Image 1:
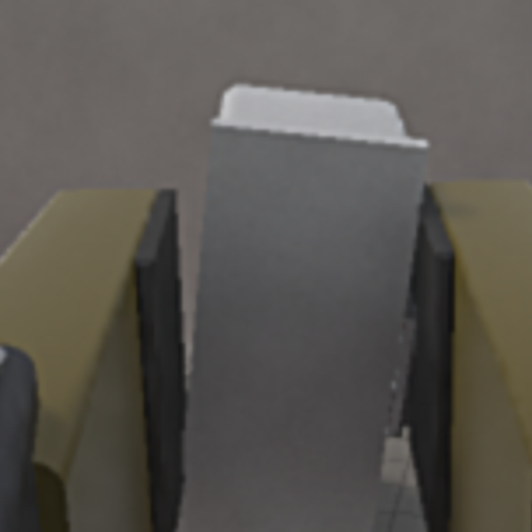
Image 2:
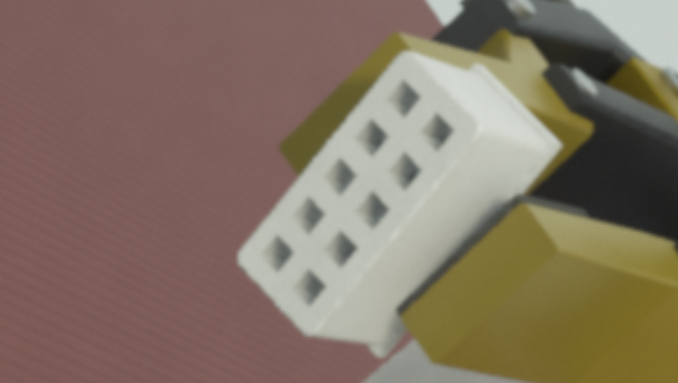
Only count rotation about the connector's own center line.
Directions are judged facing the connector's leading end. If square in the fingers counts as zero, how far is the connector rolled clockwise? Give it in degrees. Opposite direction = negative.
-8
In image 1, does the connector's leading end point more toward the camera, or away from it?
Away
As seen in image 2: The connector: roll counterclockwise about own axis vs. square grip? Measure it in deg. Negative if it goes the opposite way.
8
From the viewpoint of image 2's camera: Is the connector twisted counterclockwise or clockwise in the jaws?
Counterclockwise
